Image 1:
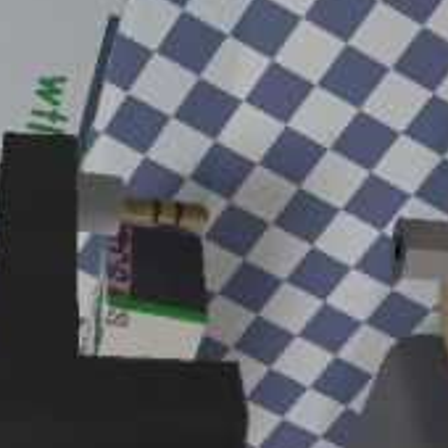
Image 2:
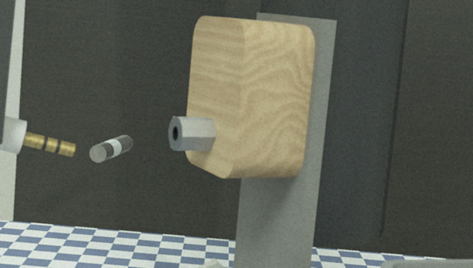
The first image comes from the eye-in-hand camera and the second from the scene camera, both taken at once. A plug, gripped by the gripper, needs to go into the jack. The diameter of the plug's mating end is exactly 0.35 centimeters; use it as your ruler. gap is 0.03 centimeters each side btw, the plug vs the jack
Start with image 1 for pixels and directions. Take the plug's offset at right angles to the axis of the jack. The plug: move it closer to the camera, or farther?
Closer

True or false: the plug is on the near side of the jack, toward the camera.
False

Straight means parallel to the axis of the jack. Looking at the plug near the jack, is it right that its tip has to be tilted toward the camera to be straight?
Yes

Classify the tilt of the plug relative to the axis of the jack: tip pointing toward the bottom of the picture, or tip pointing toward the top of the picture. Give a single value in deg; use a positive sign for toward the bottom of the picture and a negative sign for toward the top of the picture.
2

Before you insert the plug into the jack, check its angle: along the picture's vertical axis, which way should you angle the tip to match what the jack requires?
Up

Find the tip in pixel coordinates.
(205, 215)

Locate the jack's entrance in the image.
(398, 247)

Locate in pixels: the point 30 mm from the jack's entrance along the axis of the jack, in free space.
(193, 233)

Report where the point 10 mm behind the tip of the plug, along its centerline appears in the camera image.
(142, 208)

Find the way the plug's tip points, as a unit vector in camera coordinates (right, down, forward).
[0.96, 0.11, 0.24]

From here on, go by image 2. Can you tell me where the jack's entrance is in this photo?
(175, 133)

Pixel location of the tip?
(75, 150)

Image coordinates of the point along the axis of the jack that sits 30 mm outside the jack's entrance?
(69, 132)

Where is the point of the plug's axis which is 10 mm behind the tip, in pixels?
(37, 141)

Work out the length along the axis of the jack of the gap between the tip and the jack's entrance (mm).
28.1

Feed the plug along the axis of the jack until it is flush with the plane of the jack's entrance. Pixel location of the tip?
(173, 151)

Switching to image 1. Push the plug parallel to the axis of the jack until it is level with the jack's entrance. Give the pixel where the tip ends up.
(393, 229)
